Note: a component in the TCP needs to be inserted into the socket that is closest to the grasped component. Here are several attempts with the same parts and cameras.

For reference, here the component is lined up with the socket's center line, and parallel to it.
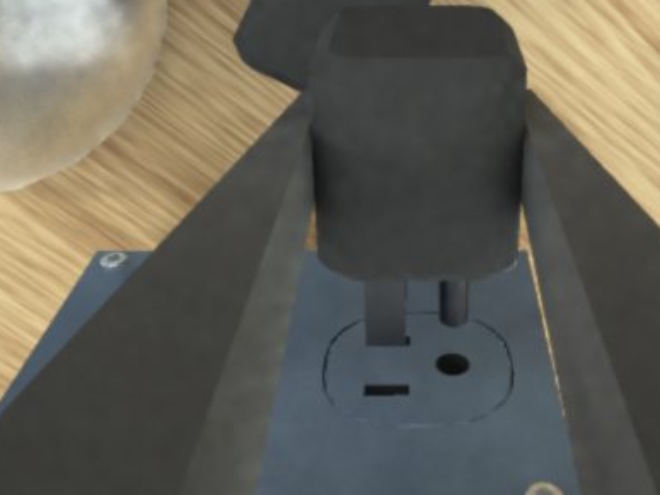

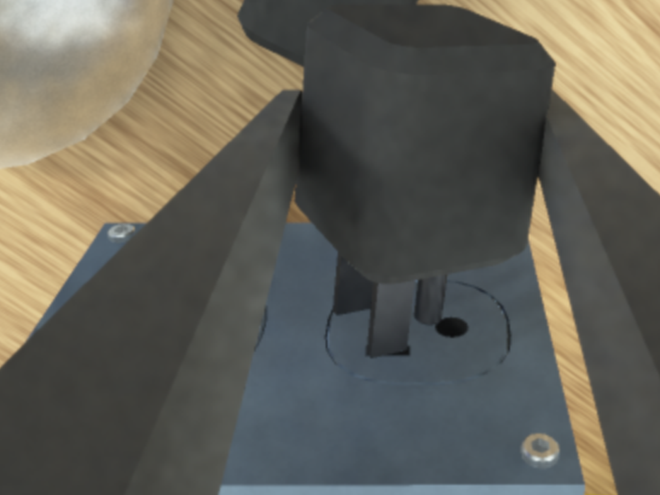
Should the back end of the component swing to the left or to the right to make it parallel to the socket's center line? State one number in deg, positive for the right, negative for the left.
-6
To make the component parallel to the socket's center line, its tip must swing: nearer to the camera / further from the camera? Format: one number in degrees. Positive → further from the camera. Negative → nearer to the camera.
4
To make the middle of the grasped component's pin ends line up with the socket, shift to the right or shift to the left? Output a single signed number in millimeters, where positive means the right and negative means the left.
3.7
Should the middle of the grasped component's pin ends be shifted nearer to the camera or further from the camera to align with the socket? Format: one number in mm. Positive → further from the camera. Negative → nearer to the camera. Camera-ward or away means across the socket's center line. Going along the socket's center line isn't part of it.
8.3
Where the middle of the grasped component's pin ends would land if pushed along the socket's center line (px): (396, 358)
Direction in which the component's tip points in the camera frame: [-0.11, 0.95, 0.29]

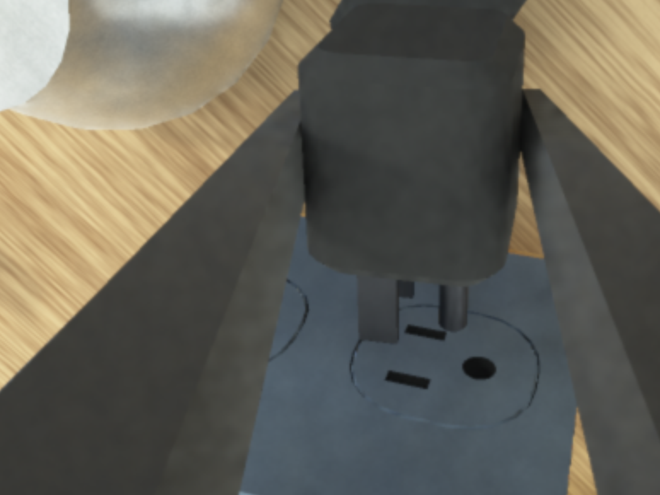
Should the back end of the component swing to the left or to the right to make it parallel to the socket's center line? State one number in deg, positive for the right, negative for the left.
3
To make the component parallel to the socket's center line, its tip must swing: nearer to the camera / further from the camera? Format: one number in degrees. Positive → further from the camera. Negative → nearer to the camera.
2
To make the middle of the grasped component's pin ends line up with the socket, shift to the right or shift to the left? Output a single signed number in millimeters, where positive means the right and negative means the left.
5.1
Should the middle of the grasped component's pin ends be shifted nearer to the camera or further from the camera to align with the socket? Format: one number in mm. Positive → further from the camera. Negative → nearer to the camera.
2.1
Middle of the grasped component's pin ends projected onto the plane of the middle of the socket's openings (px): (415, 367)
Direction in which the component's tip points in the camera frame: [0.00, 0.93, 0.36]

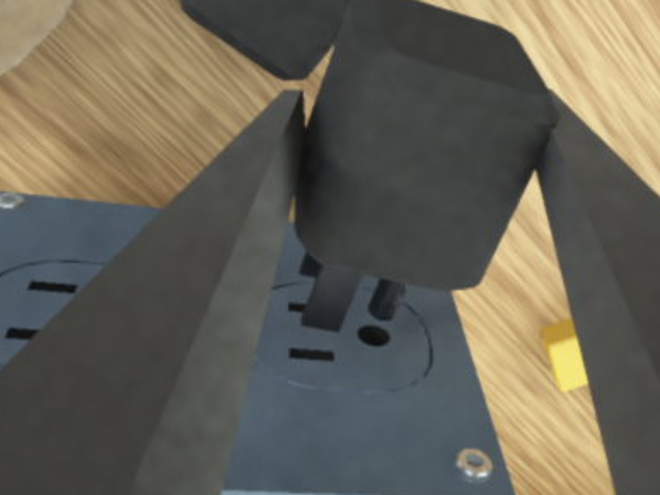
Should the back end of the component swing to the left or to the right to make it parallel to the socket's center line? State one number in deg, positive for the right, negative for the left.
-9
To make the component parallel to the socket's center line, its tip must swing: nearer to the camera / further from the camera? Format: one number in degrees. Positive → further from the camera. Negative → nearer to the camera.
-3
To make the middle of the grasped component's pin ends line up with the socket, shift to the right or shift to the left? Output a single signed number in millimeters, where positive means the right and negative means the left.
-0.3
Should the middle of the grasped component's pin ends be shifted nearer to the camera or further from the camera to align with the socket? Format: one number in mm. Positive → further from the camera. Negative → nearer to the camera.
2.0
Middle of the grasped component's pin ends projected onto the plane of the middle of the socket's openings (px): (340, 340)
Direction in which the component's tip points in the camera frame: [-0.35, 0.86, 0.37]

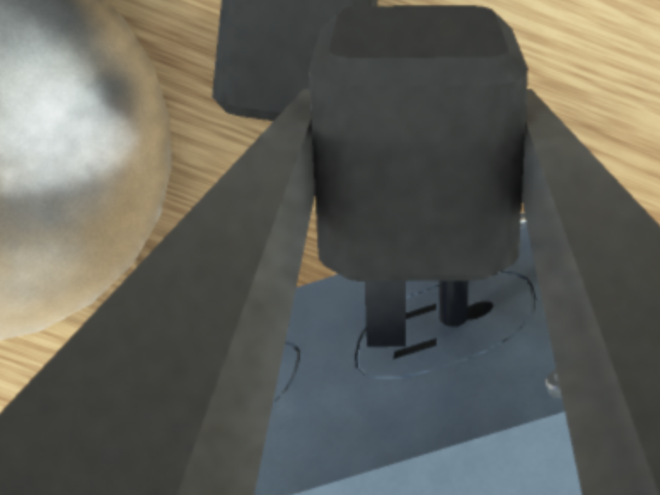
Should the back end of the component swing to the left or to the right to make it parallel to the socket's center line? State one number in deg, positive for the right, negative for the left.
-18
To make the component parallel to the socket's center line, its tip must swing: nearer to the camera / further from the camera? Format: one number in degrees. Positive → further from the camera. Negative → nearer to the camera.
-13
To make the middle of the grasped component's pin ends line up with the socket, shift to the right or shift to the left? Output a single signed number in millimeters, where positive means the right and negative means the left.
4.1
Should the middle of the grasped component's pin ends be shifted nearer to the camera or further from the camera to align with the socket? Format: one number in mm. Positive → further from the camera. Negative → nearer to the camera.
2.1
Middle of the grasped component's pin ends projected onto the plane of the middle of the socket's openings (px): (423, 335)
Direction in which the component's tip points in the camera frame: [0.00, 0.93, 0.36]

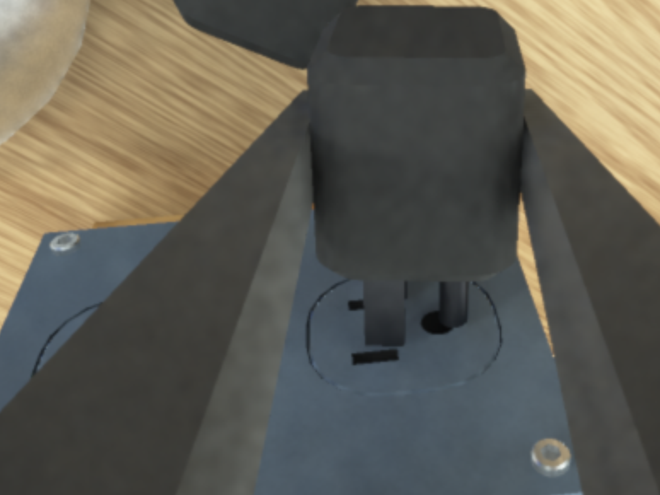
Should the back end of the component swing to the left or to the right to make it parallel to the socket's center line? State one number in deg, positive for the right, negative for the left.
-2
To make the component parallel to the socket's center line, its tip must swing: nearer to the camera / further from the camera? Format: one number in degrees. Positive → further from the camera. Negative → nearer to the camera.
6
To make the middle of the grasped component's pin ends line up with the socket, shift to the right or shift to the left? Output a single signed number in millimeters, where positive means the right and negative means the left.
-2.5
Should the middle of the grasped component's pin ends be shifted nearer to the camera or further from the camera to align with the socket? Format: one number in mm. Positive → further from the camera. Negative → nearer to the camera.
-0.3
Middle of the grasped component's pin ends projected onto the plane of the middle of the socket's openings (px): (418, 324)
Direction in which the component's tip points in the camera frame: [0.00, 0.93, 0.36]
